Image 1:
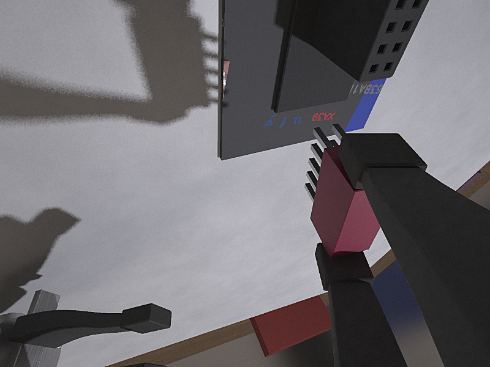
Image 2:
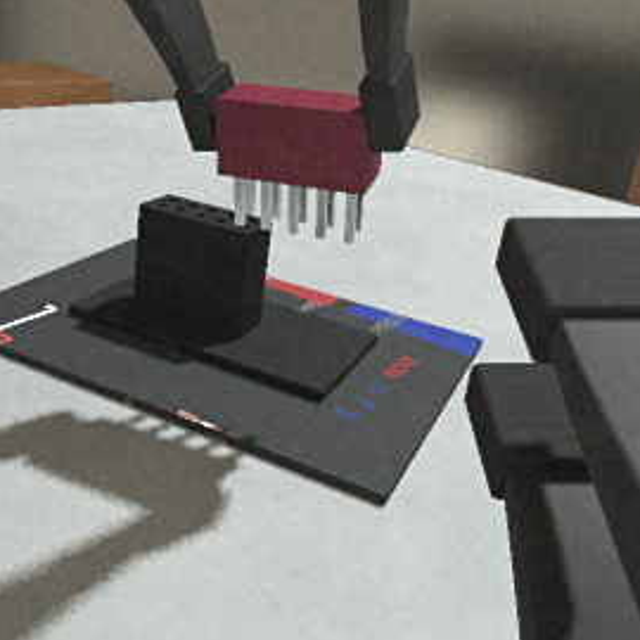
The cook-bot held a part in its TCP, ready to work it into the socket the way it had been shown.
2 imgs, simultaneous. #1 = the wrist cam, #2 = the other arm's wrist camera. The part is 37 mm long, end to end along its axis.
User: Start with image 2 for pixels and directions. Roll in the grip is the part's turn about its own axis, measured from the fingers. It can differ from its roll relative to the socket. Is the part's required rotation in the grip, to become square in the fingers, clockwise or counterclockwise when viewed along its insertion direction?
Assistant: Clockwise
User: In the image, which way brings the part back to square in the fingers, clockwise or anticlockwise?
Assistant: clockwise
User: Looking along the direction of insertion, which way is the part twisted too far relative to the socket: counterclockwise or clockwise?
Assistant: counterclockwise
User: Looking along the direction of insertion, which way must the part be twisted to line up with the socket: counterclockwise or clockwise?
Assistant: clockwise
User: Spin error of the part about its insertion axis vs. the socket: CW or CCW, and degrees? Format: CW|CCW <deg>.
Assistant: CCW 7
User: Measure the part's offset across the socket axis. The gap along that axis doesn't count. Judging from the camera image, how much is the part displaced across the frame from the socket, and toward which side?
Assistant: 28.9 mm toward the right
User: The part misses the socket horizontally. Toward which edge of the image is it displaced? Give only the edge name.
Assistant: right
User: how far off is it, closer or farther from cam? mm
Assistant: closer, 47.8 mm
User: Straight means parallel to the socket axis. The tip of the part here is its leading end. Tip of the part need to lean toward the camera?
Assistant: Yes
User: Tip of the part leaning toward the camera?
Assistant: No
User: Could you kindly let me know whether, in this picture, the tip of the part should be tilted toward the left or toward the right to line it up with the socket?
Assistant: The tip should be tilted toward the left.
